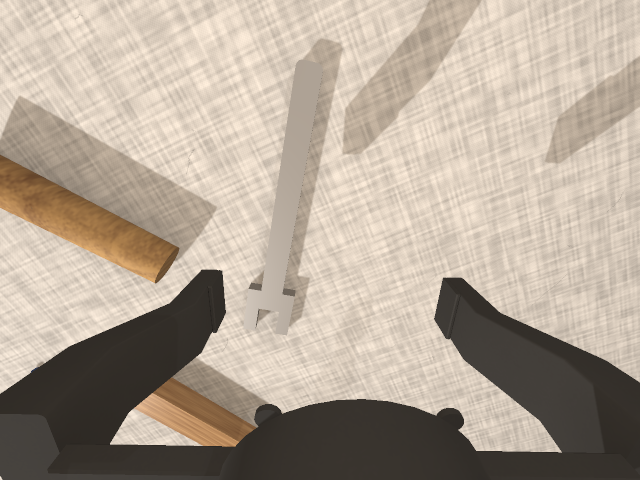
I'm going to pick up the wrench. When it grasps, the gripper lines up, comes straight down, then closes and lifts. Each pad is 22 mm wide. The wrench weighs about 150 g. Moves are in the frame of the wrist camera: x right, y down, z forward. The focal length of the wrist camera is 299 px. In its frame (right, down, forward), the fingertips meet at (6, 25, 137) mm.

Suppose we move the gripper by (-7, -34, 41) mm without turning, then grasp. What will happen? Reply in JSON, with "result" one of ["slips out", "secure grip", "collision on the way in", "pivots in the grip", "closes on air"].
{"result": "secure grip"}

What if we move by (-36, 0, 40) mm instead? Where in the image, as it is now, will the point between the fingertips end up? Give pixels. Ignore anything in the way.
(268, 282)

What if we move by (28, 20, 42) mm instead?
(375, 316)

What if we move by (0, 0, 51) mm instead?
(328, 280)

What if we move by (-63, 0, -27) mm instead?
(163, 308)

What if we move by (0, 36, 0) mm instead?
(332, 374)

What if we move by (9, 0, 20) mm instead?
(346, 288)
